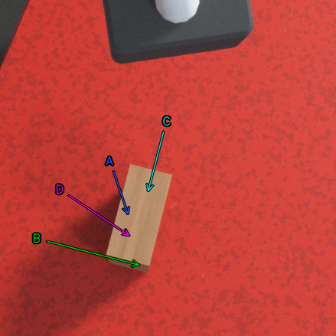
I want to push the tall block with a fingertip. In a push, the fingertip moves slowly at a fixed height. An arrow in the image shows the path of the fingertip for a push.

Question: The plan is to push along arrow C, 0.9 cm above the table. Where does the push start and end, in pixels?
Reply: From (163, 131) to (148, 190)

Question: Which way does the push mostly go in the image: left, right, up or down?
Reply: down

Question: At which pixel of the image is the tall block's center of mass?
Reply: (139, 221)

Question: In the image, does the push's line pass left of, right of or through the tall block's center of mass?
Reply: Through it

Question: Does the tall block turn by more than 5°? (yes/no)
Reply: no
